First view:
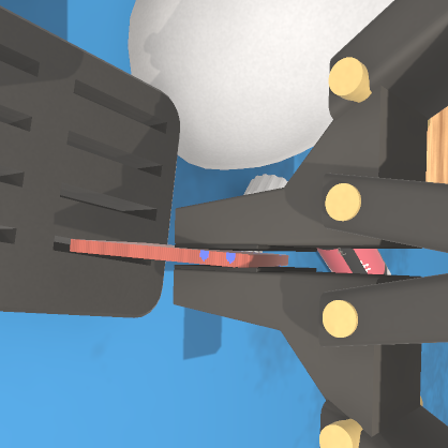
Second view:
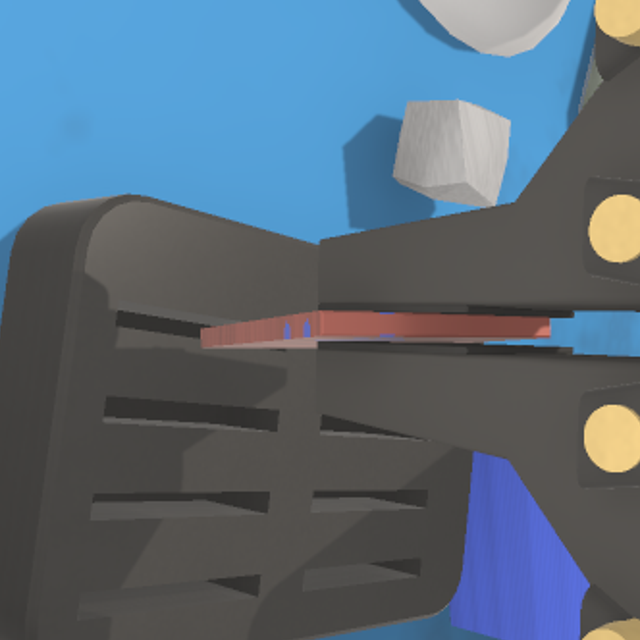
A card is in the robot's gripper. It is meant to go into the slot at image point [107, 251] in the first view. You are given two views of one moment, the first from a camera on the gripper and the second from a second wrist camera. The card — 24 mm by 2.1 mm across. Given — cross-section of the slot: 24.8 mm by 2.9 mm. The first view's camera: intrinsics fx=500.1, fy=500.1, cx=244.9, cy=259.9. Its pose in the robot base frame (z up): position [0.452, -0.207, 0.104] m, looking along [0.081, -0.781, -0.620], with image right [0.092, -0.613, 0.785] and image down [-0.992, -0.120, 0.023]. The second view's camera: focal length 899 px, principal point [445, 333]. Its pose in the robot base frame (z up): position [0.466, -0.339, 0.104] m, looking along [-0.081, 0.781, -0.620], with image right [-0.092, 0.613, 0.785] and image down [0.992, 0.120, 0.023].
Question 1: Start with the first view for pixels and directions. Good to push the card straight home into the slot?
Not yet. Tilt the card's rear end 4° toward the top of the picture and 19° nearer to the camera, pivoting on its leading end. Turn it 7° clockwise, as seen from its rear end. Move the card 1.1 mm toward the bottom of the picture and 6.0 mm further from the camera. Then guide it straight in.
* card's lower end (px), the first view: [110, 246]
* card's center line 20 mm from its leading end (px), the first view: [206, 255]
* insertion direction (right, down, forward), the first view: [-0.78, -0.02, 0.62]
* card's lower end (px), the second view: [300, 338]
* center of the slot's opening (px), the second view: [209, 328]
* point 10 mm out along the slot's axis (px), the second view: [265, 329]
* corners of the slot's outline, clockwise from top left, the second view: [118, 299], [288, 329], [286, 351], [115, 326]
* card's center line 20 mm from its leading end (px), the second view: [381, 331]
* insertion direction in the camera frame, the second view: [-0.78, -0.02, 0.62]
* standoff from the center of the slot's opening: 9.4 mm
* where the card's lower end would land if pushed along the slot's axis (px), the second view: [249, 336]
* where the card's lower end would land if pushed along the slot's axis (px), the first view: [82, 246]
